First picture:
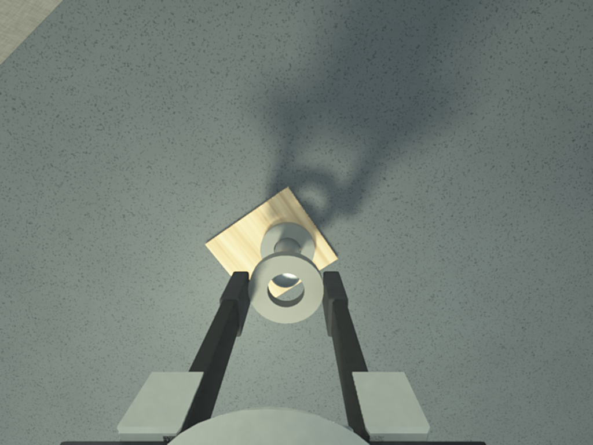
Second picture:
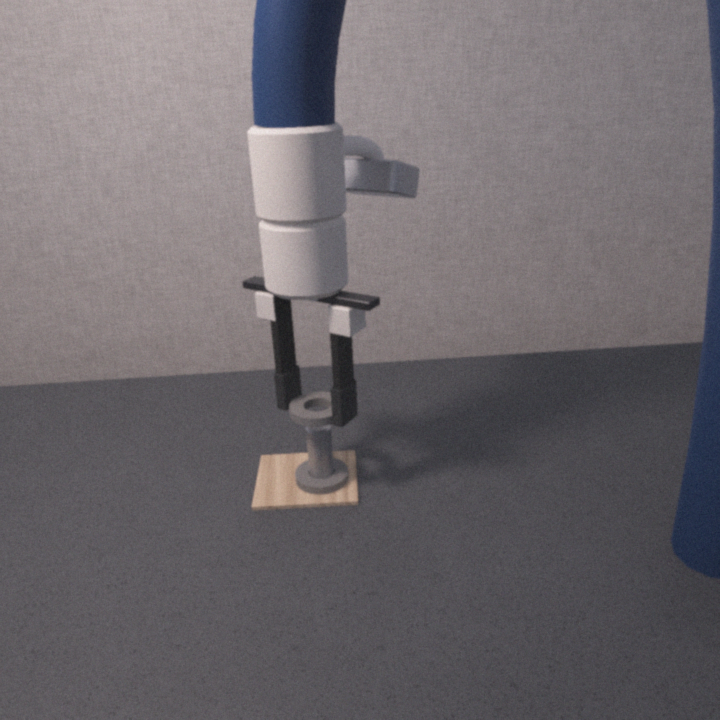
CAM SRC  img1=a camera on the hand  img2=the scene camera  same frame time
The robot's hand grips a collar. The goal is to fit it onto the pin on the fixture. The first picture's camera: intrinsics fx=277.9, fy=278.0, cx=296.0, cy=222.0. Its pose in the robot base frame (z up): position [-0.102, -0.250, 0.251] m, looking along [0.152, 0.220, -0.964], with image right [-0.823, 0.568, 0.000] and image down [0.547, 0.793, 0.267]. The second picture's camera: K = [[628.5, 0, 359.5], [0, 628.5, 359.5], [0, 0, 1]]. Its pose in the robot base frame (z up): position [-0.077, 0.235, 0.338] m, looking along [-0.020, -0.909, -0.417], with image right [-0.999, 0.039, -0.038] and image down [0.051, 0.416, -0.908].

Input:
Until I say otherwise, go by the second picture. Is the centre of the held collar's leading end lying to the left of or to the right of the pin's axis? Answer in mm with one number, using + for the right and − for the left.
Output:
0.6
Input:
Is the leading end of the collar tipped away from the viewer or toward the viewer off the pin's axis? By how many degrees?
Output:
0 deg
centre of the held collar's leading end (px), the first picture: (286,284)
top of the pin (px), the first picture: (285,275)
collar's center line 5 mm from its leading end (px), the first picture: (286,288)
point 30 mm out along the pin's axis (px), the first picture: (283,300)
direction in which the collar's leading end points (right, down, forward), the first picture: [0.00, -0.27, 0.96]
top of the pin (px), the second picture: (318,425)
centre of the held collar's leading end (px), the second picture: (317,412)
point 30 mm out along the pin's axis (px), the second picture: (315,391)
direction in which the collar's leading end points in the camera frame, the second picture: [0.04, 0.91, 0.42]
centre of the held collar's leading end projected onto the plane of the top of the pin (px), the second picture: (318,425)
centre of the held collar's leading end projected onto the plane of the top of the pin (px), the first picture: (287,275)
